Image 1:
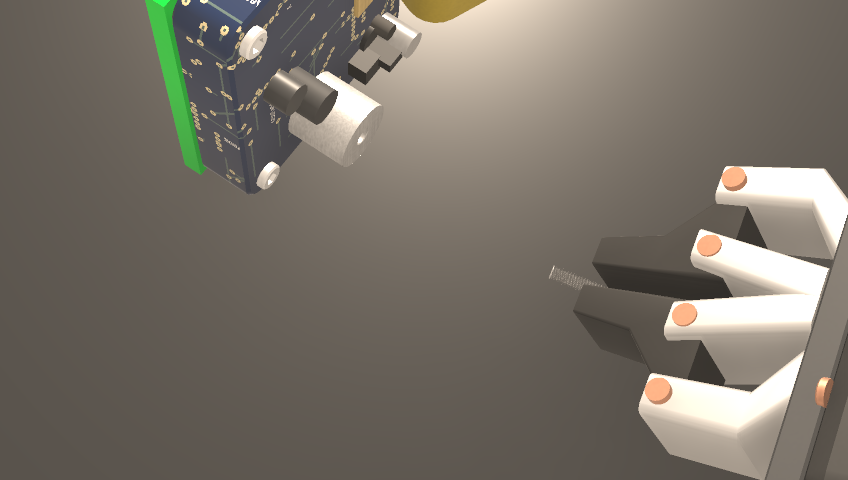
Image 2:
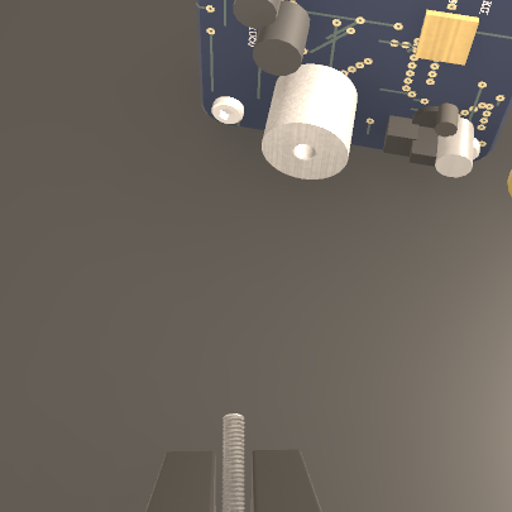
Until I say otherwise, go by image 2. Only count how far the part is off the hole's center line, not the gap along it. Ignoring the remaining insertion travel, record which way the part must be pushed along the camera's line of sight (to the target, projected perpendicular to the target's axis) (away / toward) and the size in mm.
Toward, 0.7 mm
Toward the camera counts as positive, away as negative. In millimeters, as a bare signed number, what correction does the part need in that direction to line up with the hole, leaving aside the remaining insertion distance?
0.7
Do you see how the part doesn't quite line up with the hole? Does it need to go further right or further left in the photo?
It needs to go further right.
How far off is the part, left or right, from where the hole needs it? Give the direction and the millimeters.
2.5 mm left
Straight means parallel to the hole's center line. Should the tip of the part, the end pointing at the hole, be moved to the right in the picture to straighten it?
Yes
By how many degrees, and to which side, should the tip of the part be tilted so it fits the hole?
11° to the right
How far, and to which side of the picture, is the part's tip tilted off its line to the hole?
11° to the left
